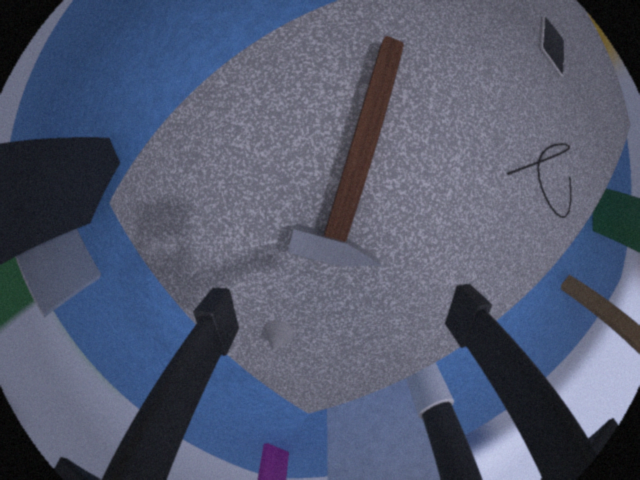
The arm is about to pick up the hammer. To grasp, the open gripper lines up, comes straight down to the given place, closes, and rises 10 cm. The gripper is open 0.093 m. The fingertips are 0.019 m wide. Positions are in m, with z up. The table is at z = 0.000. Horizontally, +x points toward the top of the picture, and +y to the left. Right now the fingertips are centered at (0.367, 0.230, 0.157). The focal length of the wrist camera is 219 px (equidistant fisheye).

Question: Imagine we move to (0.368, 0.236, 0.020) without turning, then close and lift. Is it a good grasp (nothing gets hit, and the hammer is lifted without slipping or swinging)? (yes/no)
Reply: no

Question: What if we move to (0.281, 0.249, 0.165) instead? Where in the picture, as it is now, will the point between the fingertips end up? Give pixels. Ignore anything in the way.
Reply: (306, 423)

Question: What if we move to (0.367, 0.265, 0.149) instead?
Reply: (263, 300)

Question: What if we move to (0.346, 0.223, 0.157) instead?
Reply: (359, 349)

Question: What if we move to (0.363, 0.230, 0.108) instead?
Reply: (339, 269)
